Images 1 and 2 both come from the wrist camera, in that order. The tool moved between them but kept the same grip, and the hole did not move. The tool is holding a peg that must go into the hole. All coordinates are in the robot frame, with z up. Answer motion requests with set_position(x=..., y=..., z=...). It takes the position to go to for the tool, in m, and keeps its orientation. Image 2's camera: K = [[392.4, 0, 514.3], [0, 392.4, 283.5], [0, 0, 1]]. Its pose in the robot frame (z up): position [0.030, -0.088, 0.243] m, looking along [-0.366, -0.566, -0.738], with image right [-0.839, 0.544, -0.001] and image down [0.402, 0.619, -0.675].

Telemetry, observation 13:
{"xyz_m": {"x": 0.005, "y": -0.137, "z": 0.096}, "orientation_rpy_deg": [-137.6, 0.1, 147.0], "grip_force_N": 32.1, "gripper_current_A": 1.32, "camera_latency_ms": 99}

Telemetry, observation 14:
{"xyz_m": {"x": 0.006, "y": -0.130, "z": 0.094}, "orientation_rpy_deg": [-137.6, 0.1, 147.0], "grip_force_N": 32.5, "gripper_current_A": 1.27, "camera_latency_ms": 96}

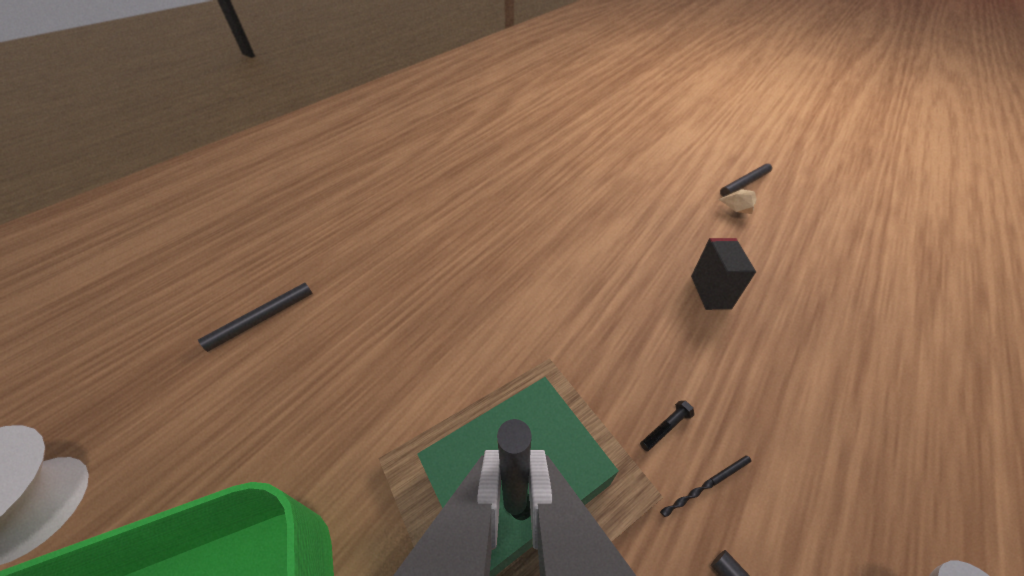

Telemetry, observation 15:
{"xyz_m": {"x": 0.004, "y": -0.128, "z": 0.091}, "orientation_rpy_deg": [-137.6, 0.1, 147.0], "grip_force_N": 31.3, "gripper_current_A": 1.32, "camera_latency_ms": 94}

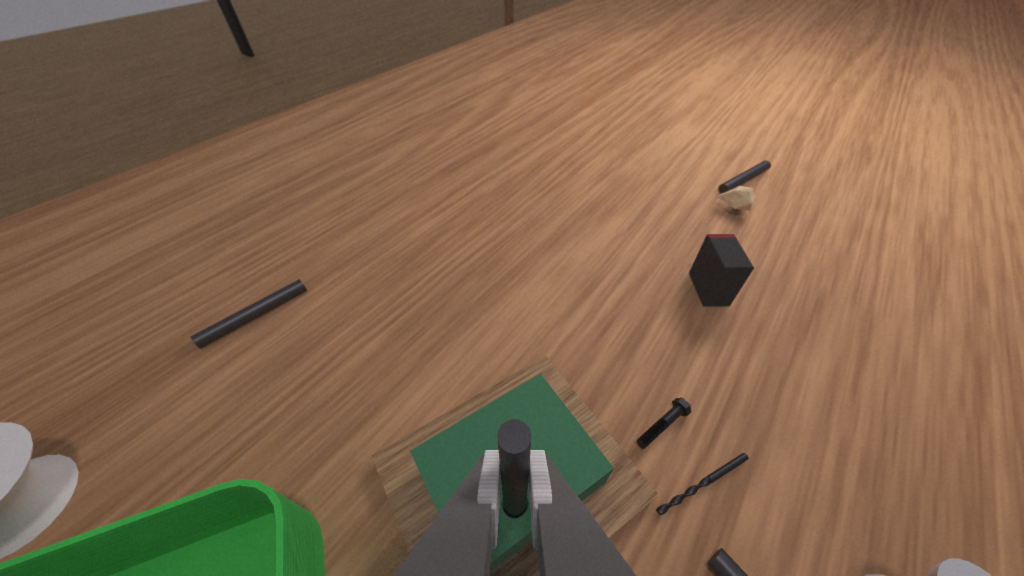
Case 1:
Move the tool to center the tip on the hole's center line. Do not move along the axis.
set_position(x=0.004, y=-0.128, z=0.091)
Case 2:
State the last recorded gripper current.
1.32 A
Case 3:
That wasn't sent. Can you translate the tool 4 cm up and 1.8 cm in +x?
set_position(x=0.022, y=-0.128, z=0.131)
